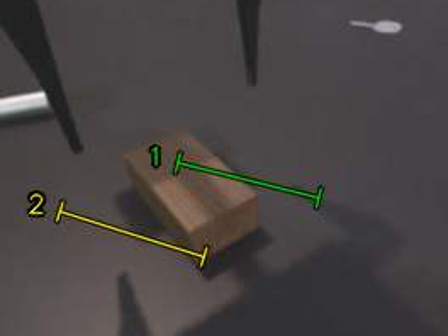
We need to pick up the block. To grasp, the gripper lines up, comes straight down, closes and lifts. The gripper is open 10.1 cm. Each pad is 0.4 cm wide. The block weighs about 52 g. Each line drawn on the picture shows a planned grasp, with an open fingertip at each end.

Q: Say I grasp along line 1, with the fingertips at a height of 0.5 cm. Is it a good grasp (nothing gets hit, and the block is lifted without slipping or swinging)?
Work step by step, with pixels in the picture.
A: Open fingertips: (178, 162) and (318, 197)
Way in: a finger hits the block at (170, 141).
Answer: No
